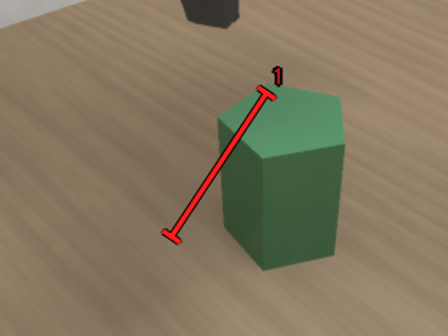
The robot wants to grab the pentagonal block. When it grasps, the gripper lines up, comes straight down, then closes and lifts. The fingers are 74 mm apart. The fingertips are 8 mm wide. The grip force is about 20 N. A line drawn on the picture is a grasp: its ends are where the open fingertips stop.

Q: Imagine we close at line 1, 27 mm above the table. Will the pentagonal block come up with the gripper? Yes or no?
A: No
